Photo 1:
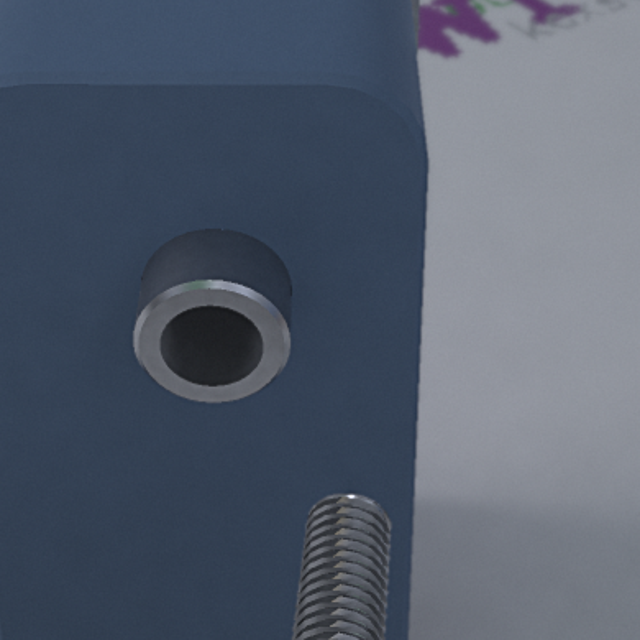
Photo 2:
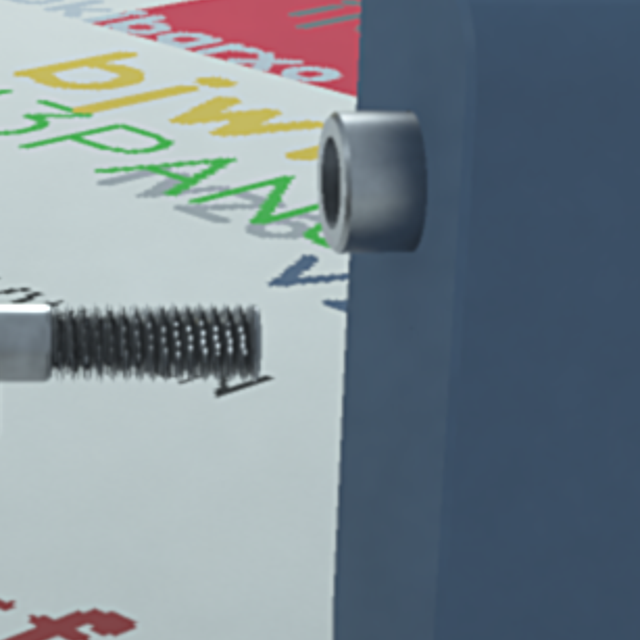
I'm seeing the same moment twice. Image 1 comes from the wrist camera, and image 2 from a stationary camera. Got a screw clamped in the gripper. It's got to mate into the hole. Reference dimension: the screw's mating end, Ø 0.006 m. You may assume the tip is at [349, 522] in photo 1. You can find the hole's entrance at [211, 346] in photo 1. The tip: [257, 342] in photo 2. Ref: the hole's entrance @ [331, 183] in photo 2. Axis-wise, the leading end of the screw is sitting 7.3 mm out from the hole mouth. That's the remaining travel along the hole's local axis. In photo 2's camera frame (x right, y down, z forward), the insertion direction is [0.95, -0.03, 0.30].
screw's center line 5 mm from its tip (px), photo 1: [343, 578]
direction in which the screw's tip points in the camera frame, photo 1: [0.09, -0.49, 0.87]
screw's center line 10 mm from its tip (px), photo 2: [122, 342]
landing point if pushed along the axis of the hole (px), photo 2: [352, 339]
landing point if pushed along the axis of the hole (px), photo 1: [347, 447]

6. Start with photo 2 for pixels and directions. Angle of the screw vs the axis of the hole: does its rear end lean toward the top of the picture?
yes

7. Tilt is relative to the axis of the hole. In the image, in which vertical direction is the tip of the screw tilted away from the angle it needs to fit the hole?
Down

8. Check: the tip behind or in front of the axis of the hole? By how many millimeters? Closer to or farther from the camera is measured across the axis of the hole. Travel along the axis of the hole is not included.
6.1 mm in front

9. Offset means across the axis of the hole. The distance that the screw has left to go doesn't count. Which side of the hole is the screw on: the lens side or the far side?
the lens side

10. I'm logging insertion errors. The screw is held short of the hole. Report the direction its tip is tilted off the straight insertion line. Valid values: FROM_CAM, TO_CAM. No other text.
TO_CAM

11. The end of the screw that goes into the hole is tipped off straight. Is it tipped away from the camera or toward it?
toward

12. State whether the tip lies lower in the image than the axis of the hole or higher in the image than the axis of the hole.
lower

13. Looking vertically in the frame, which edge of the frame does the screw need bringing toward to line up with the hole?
The top edge
